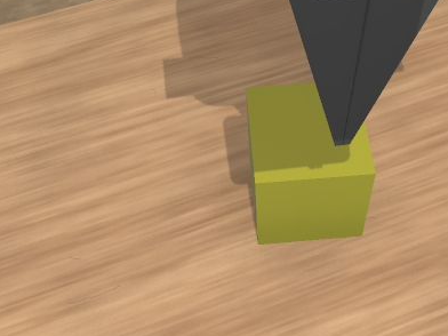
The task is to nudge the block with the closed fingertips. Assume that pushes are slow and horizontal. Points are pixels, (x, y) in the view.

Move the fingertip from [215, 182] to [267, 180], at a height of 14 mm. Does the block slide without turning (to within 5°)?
Yes.

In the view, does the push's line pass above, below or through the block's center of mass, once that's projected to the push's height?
Through it

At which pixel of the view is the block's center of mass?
[305, 164]

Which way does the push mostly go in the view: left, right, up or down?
right
